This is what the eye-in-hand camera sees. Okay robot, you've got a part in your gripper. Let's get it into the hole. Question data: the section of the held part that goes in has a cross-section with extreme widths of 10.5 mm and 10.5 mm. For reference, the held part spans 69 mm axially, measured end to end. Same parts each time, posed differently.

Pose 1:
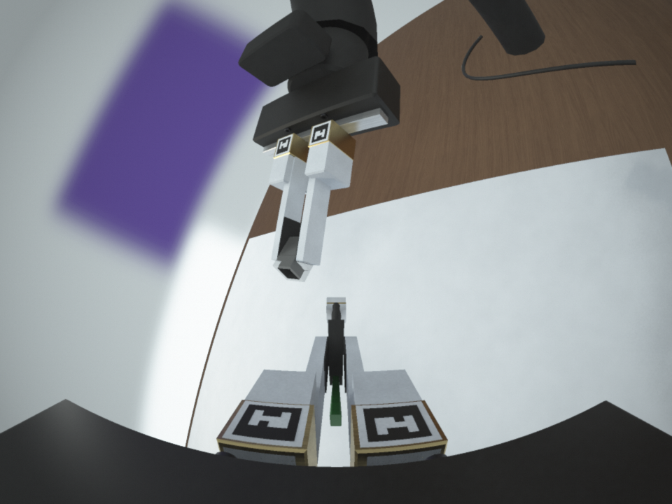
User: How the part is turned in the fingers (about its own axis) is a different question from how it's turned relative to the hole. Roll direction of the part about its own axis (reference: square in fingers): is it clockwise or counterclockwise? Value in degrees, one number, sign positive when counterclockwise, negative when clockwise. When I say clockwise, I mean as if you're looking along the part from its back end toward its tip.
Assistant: 0

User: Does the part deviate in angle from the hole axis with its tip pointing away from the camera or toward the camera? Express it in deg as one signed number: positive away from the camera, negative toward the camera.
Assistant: +29

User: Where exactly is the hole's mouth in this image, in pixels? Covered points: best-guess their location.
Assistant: (288, 273)

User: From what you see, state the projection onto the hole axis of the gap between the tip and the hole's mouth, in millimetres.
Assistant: 7.1 mm

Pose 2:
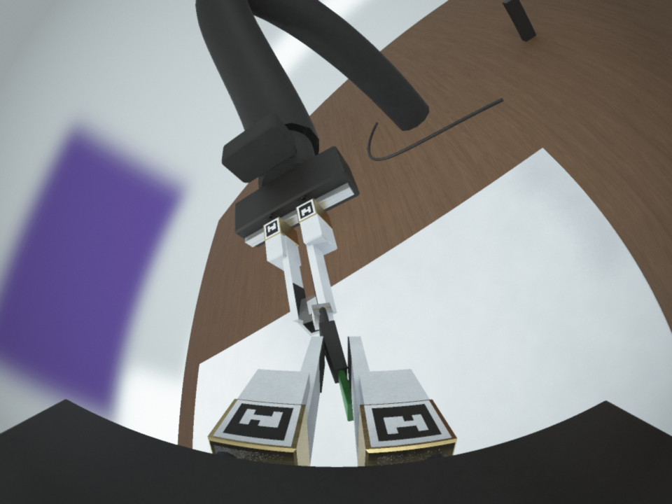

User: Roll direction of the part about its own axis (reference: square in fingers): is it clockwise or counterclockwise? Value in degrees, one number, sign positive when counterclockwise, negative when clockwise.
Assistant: +1

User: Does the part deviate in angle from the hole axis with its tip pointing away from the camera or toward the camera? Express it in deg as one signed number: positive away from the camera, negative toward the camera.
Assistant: +10

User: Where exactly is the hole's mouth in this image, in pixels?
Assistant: (313, 326)

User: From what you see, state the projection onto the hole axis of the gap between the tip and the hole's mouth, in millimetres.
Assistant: 12.1 mm

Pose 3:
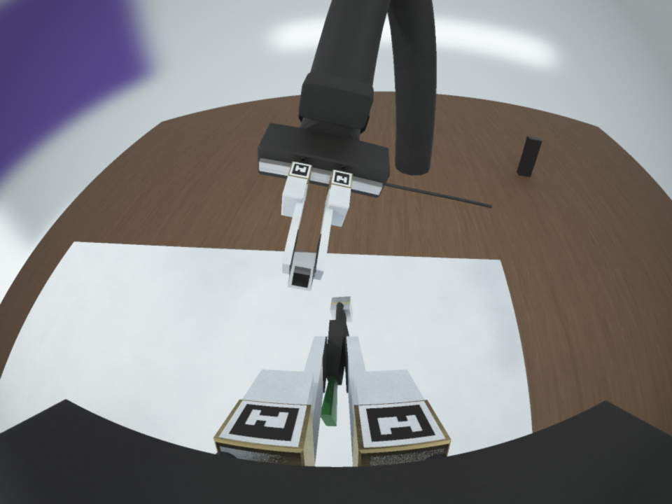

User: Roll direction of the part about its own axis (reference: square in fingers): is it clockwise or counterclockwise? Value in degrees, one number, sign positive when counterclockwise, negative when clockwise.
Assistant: +10

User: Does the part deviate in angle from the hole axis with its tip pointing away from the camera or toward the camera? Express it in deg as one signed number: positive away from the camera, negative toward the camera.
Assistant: -2

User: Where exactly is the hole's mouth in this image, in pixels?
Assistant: (300, 280)

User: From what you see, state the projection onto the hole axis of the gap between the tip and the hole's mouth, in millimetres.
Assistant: 25.6 mm

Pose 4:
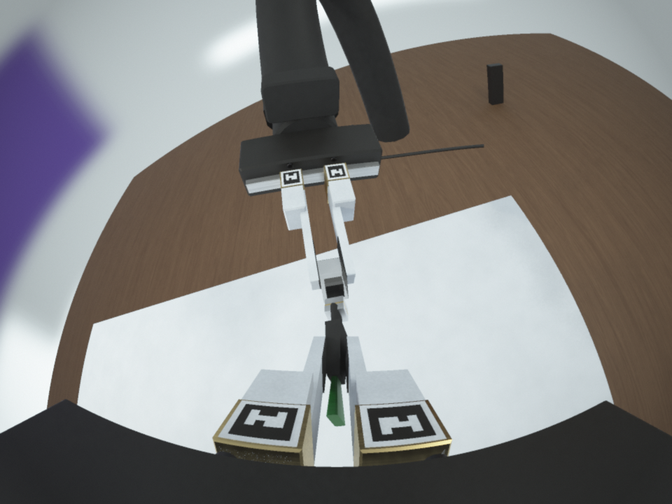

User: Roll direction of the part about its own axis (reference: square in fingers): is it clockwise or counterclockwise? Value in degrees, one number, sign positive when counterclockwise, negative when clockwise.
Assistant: +15

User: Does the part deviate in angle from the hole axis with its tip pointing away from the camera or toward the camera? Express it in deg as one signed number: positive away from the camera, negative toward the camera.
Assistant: +3

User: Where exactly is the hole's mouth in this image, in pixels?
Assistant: (335, 291)

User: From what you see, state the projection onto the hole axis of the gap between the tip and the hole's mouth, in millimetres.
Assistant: 12.4 mm

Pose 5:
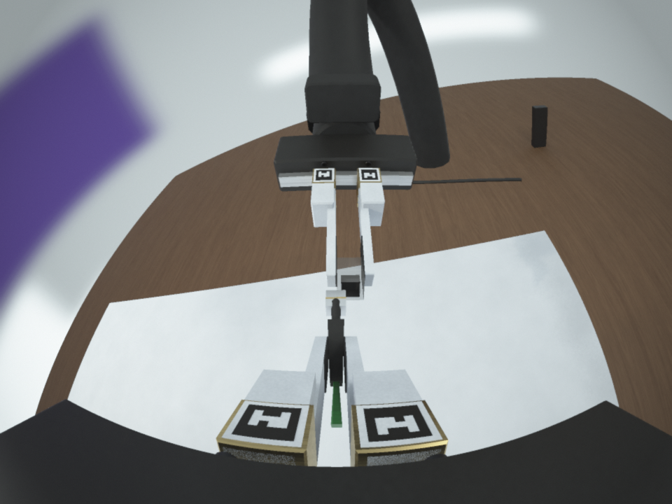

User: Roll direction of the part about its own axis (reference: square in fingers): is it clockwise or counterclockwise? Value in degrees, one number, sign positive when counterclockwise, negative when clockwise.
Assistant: 0

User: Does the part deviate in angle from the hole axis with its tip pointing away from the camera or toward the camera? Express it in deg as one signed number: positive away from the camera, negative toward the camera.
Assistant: -18

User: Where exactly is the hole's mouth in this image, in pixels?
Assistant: (350, 289)

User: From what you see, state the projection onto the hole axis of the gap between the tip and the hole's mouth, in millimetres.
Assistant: 8.4 mm

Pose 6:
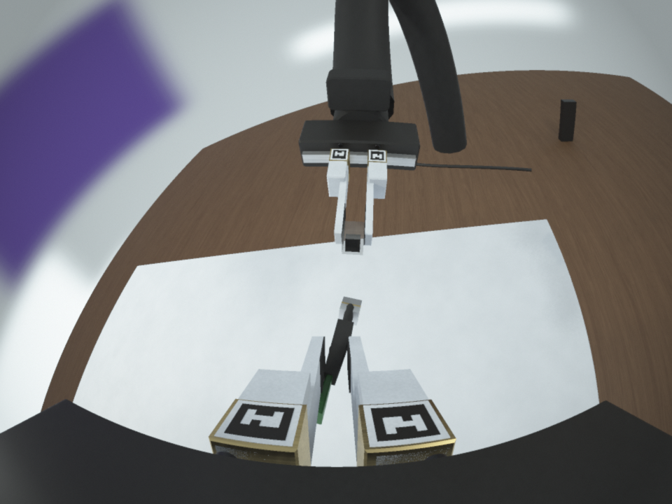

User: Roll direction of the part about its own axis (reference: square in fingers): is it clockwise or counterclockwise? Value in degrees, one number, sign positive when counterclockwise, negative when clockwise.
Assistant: -5

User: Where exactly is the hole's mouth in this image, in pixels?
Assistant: (352, 245)

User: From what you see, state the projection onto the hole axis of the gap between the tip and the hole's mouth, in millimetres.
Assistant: 57.8 mm
